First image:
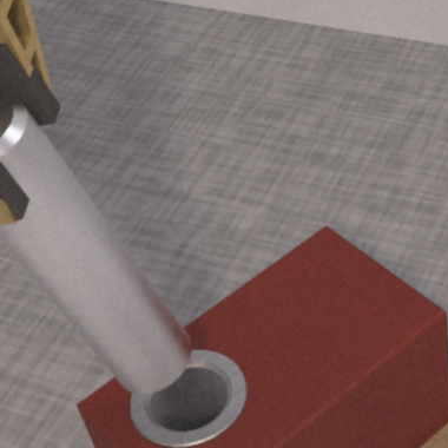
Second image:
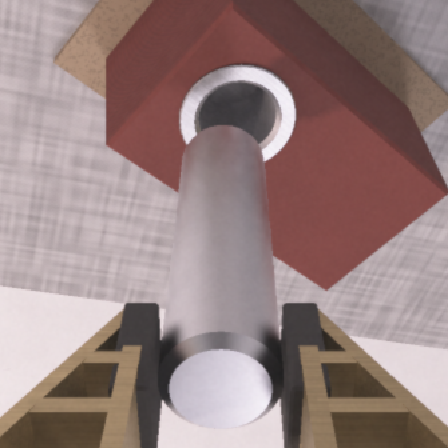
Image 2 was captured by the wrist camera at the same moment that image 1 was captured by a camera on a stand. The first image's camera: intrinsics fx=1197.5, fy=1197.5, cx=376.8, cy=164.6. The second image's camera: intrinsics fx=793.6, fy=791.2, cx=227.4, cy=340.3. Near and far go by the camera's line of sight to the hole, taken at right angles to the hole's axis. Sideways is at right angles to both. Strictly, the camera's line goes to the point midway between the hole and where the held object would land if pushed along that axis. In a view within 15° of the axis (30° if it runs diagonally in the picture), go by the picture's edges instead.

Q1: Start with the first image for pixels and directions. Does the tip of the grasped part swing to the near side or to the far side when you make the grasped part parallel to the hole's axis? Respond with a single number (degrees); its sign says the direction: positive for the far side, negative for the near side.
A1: -1

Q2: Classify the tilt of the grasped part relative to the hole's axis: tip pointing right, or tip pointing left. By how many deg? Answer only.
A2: right, 12 degrees

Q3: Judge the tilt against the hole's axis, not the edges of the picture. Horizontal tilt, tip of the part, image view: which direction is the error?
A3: Right

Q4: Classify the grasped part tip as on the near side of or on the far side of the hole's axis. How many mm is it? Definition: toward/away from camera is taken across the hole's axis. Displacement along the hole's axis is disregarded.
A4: near side, 4.7 mm

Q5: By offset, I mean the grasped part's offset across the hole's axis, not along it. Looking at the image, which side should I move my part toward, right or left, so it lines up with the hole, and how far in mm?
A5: Right, 4.8 mm

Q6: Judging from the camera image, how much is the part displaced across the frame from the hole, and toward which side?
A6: 4.8 mm toward the left
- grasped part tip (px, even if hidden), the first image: [157, 362]
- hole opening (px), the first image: [188, 395]
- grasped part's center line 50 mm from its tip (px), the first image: [66, 244]
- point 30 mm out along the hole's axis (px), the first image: [164, 323]
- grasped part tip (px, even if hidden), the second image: [223, 161]
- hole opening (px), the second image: [238, 120]
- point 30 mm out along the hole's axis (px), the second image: [251, 185]
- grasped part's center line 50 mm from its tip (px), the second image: [222, 263]
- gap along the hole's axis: 22.2 mm
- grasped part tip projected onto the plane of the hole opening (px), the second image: [215, 114]
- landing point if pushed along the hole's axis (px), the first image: [175, 414]

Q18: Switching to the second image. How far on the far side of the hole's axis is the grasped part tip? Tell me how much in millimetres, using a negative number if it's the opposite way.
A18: -3.3

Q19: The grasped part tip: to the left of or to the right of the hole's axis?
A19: left

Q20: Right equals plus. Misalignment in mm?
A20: -5.8 mm
